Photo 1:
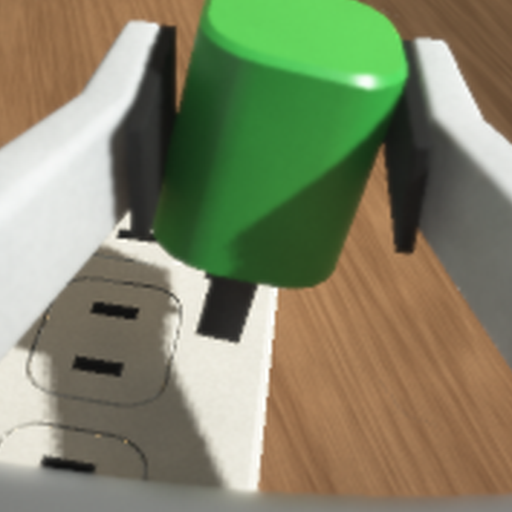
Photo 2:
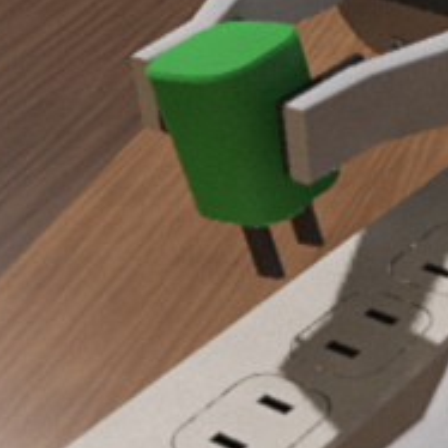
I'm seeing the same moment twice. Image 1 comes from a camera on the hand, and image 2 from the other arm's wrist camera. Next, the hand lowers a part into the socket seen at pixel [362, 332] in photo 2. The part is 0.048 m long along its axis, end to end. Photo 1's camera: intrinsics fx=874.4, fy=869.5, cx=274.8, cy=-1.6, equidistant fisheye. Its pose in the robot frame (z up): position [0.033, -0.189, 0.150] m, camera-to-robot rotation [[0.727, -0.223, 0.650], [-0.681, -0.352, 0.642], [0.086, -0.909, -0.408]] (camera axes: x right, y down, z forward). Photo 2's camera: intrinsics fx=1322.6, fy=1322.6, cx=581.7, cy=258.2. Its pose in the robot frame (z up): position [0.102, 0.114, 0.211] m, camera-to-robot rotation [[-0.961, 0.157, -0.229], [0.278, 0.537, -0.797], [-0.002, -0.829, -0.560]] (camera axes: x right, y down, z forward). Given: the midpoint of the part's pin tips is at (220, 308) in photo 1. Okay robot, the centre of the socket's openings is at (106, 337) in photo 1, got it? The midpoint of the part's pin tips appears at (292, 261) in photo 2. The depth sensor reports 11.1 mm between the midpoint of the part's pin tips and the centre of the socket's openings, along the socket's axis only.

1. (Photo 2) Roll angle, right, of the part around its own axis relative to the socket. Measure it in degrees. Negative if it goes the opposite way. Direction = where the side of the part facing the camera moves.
1.7
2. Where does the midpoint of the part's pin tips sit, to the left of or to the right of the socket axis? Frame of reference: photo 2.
left
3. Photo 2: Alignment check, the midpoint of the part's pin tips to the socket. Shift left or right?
right
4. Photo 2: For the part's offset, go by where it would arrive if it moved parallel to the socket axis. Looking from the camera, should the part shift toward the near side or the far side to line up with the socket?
Near side
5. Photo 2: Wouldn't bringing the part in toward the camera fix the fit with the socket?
Yes
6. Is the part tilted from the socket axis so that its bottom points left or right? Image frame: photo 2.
right
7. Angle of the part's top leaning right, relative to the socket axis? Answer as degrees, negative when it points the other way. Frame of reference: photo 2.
-8.5
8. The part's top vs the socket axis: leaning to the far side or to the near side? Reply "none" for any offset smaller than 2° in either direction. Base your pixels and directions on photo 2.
far side
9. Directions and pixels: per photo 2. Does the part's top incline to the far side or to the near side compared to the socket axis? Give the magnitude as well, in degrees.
4.4° to the far side
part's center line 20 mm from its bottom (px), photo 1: (252, 204)
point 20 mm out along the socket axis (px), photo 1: (102, 244)
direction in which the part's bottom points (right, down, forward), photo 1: [-0.25, 0.90, 0.36]
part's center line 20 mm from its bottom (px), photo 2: (264, 176)
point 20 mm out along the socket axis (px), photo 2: (352, 251)
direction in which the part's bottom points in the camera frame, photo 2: [0.16, 0.84, 0.52]
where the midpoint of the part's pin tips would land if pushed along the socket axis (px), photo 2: (299, 304)
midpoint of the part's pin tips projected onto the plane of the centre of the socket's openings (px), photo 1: (217, 357)
